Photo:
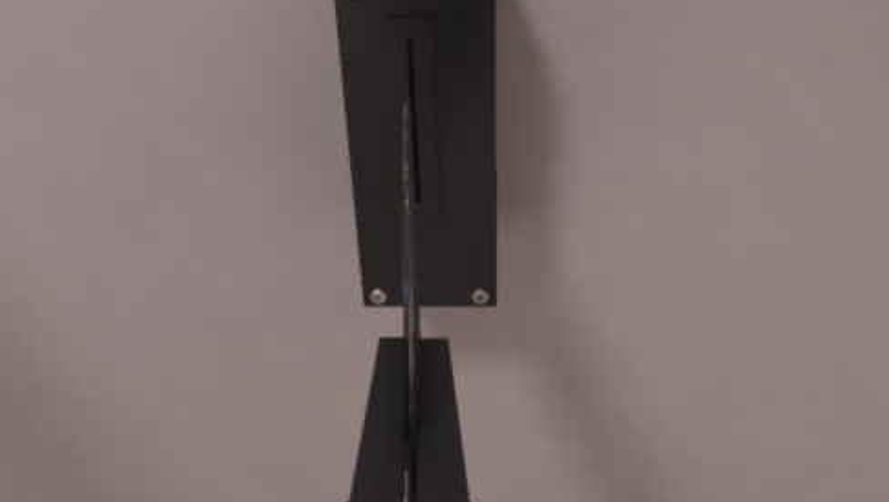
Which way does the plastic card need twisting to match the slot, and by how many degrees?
Counterclockwise, 4°
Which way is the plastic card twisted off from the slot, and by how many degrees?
Clockwise, 4°
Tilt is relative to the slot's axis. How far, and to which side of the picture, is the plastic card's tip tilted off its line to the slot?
5° to the left
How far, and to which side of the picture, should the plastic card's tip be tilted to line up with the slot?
5° to the right
